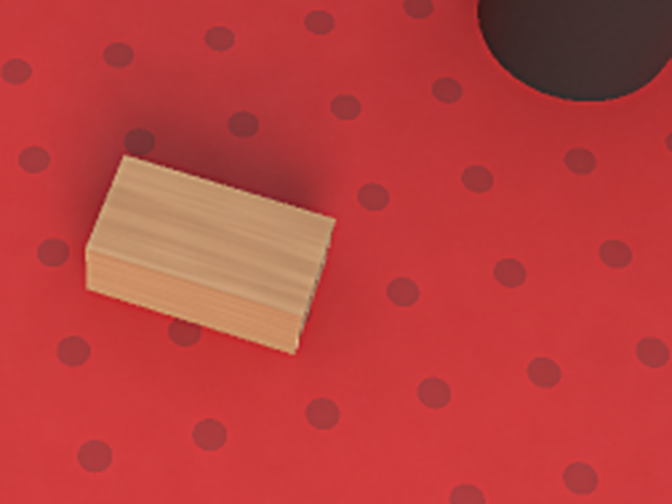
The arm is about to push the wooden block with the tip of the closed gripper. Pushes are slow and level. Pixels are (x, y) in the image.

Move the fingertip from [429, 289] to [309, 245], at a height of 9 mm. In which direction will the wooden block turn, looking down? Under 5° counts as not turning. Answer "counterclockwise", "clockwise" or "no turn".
counterclockwise

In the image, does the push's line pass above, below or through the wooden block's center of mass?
Above it

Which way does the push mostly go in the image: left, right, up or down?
left
